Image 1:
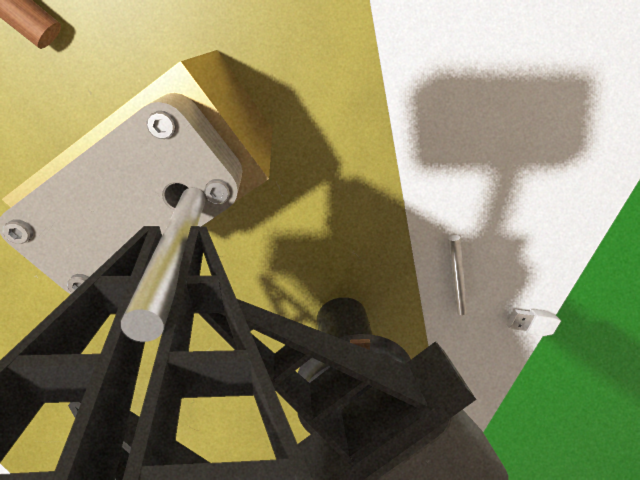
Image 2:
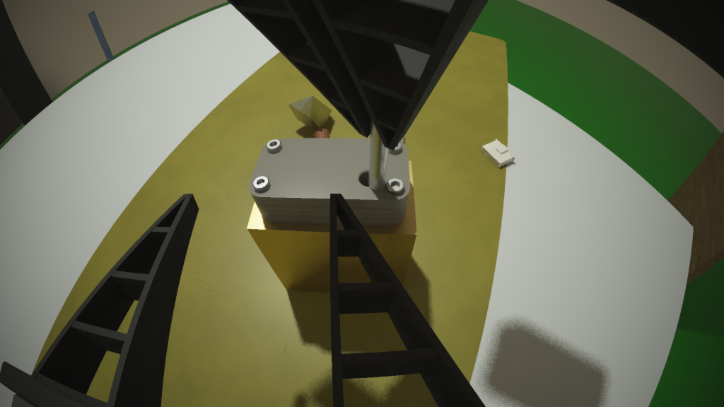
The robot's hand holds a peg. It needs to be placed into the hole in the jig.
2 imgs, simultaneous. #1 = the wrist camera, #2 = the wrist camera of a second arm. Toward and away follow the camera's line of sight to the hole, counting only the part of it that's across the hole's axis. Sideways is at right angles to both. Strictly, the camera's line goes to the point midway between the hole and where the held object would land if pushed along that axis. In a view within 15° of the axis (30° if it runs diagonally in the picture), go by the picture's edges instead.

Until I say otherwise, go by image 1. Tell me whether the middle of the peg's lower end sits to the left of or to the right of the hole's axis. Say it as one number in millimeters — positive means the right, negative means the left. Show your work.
Leading end at (193, 198), hole at (178, 196)
Gap along the axis ≈ 0.3 mm
Pushed straight in, it lands at (193, 198)
Its miss has a component of 14.0 px to the right
Scale that way ≈ 4.0 px/mm
Offset = 14.0 / 4.0 = 3.5 mm
Answer: 3.5
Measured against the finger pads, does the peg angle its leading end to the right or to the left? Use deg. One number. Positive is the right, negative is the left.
-2
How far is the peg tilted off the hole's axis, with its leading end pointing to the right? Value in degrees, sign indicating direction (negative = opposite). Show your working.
Leading end at (193, 198)
50 mm back along its center line: (145, 317)
If it were straight, that would be at (133, 317)
The difference has a component of 11.1 px to the right
At about 6.74 px/mm, that's 11.1 / 6.74 = 1.6 mm
Its tail end leans asin(1.6 / 50) = 2° that way, so its leading end points to the left
Answer: -2
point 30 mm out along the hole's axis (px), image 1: (145, 252)
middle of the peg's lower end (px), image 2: (376, 183)
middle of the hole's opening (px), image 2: (368, 178)
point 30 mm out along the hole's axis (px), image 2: (368, 111)
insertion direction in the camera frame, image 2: [0.02, 0.59, 0.80]
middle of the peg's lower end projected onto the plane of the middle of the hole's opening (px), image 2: (376, 183)
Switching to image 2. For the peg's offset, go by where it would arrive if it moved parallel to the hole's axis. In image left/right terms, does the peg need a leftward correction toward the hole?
Yes
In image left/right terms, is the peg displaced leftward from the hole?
No
